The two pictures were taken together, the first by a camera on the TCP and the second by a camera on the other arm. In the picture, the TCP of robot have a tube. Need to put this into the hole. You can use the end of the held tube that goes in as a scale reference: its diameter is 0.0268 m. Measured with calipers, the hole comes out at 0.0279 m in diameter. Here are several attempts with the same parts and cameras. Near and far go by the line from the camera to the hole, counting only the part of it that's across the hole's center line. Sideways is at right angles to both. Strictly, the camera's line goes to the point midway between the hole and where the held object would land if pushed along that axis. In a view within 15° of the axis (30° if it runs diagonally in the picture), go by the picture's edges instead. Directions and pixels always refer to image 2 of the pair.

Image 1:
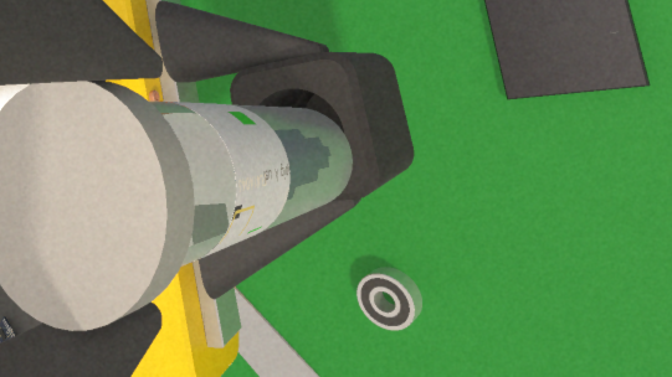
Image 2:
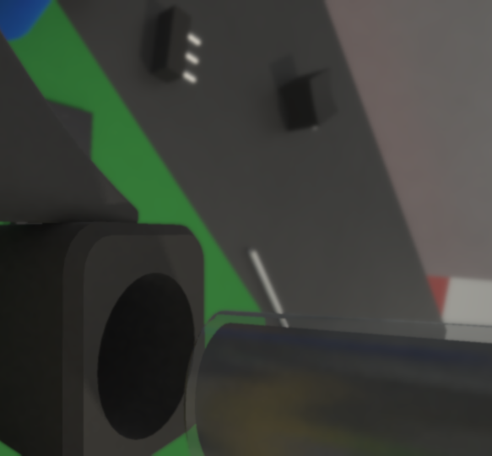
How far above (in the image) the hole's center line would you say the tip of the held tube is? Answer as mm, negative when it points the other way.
-3.3
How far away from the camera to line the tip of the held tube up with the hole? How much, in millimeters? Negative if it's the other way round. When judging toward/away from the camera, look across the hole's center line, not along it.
-5.9

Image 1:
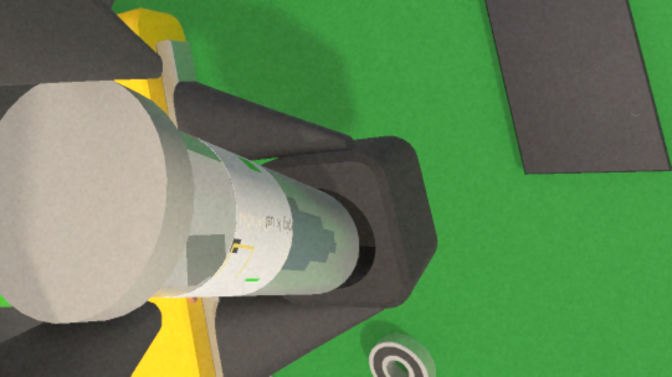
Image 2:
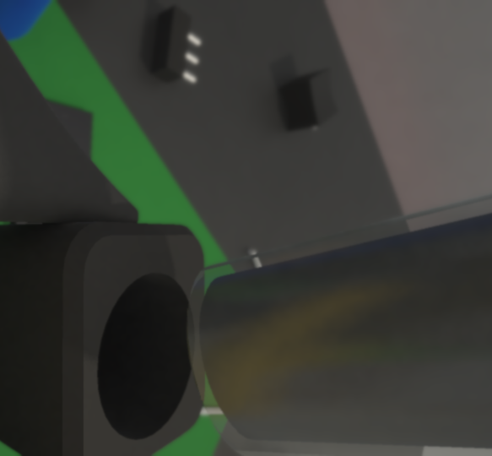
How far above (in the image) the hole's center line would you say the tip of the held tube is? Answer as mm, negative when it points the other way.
2.8

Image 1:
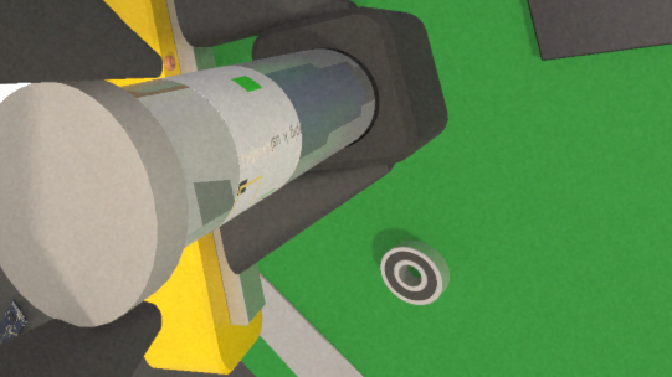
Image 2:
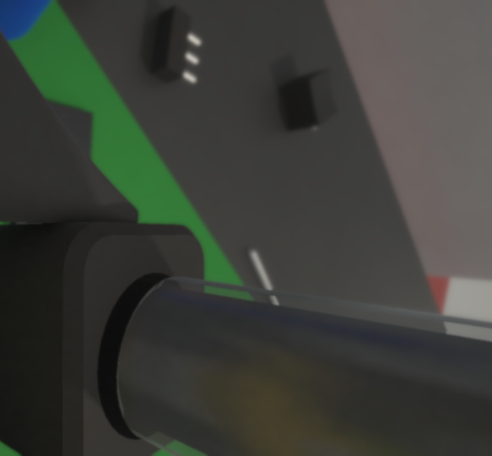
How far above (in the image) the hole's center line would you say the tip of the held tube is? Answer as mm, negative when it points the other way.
0.3
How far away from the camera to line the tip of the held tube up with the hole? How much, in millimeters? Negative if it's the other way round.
-0.2

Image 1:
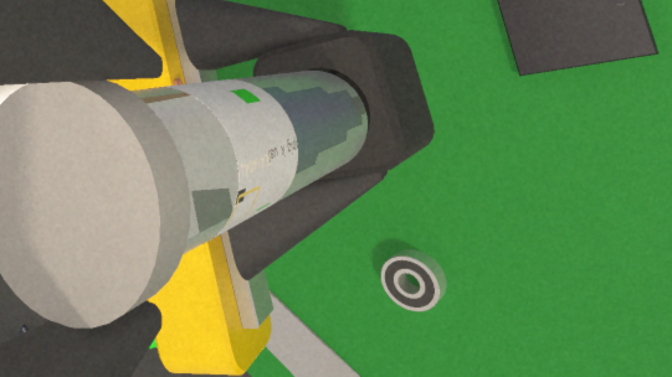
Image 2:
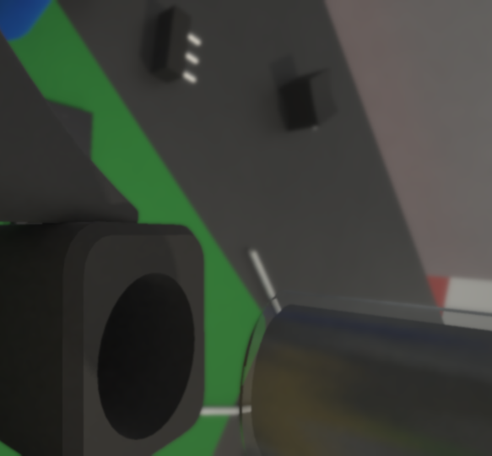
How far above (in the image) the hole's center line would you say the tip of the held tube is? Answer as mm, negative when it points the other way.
0.6
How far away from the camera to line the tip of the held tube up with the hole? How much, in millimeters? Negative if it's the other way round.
-4.6

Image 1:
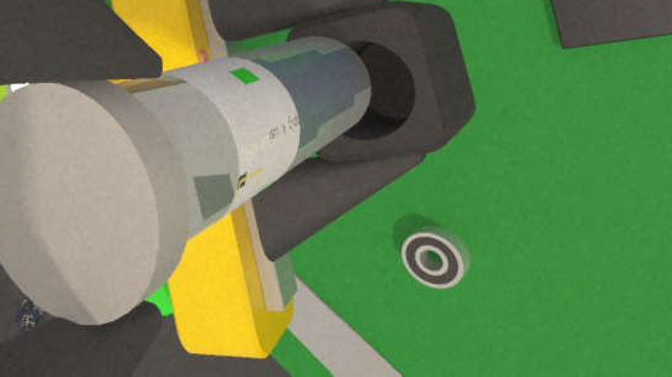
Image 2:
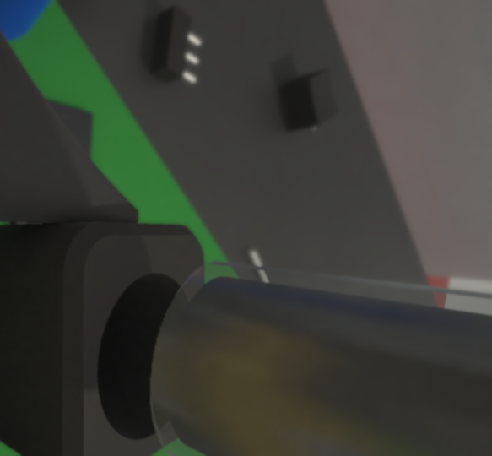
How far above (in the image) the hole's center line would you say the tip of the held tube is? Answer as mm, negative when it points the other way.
1.4
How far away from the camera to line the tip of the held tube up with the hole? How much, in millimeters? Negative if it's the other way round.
7.1

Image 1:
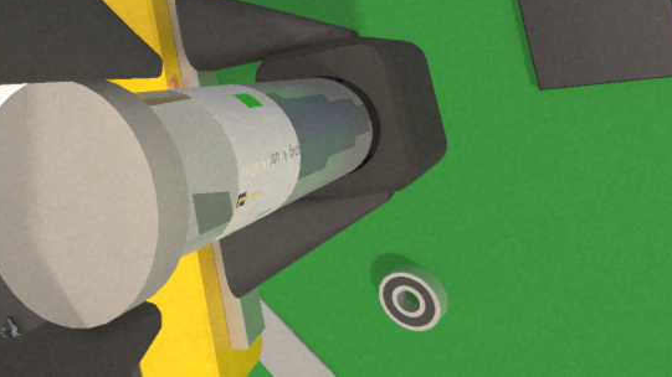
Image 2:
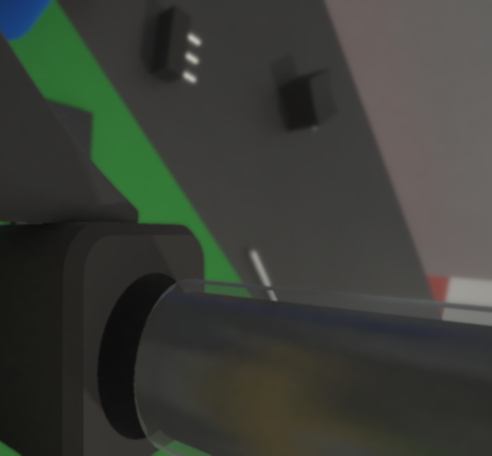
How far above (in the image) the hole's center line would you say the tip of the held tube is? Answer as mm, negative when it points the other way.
0.0
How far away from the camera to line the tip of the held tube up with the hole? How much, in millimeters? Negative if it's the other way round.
0.0
